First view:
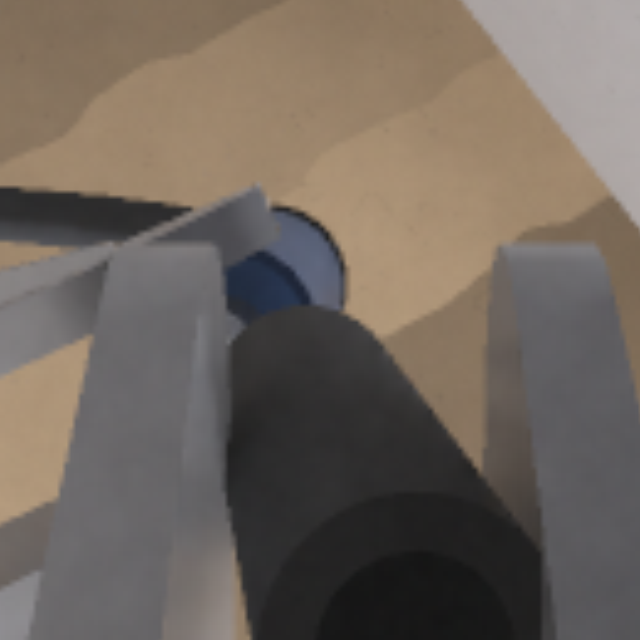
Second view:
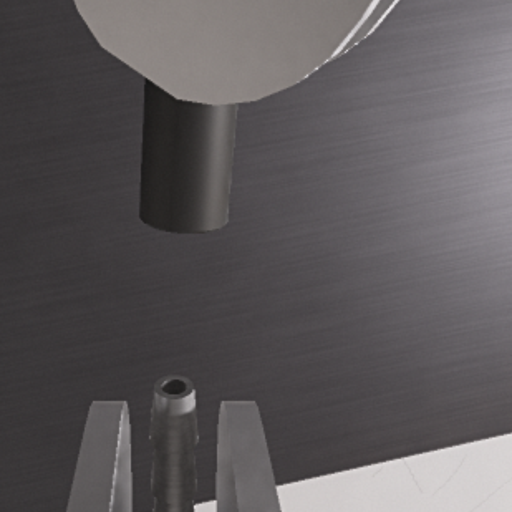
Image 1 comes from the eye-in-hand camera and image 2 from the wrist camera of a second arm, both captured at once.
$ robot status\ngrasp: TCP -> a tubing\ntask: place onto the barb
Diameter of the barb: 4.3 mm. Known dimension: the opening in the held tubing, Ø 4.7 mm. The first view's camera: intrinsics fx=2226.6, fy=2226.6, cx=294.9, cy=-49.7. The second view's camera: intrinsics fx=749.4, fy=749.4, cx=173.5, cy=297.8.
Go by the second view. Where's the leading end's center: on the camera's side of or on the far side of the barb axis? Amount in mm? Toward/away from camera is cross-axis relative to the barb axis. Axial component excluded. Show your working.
The second view: leading end at x=183, y=221, barb at x=173, y=386
The first view: leading end at x=305, y=399, barb at x=170, y=406
Let g be the gap along the axis, d the offset away from the second view's camera, and s the offset to the right in the second view
s ≈ 0.7 mm
In the second view it looks 13.8 mm out along the axis: 0.8 g + 0.6 d = 13.8
In the first view it looks -3.5 mm out along the axis: 0.21 g - 0.87 d + 0.44 s = -3.5
Solving: g = 11.8 mm, d = 7.2 mm
Answer: Far side, 7.2 mm
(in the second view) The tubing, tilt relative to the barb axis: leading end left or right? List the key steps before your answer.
Leading end at x=183, y=221
10 mm back along its center line: x=191, y=99
If it were straight, that would be at x=183, y=102
The difference has a component of 7.4 px right
At about 12.82 px/mm, that's 7.4 / 12.82 = 0.6 mm
Its tail end leans asin(0.6 / 10) = 3° that way, so its leading end points left
Answer: Left
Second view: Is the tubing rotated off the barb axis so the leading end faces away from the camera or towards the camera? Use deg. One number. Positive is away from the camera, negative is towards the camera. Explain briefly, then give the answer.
If it were straight, the tubing would be seen about 66° from end-on
It's seen about 74° from end-on
Its tail end leans 74 - 66 = 8° away from the camera, so its leading end points towards the camera
Answer: -8
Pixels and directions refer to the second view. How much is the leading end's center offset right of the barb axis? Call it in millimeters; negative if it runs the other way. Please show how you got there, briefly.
Leading end at x=183, y=221, barb at x=173, y=386
Gap along the axis ≈ 11.8 mm
Pushed straight on, it lands at x=182, y=338
Its miss has a component of 8.1 px right
Scale that way ≈ 11.42 px/mm
Offset = 8.1 / 11.42 = 0.7 mm
Answer: +0.7
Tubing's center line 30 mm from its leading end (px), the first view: x=387, y=588
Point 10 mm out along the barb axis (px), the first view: x=136, y=448
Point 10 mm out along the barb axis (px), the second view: x=173, y=281
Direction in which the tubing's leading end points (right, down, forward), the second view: [-0.06, 0.92, 0.38]
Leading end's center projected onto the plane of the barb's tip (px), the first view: x=325, y=355
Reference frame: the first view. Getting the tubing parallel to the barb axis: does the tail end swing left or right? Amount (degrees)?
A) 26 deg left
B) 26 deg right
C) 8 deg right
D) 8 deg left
D
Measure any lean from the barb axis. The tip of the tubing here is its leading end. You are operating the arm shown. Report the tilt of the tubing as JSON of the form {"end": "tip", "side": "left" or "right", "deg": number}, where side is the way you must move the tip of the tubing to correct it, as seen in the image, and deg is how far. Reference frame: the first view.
{"end": "tip", "side": "right", "deg": 8}
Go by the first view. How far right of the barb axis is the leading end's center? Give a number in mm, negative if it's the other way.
+6.9
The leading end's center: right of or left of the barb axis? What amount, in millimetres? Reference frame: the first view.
Right, 6.9 mm
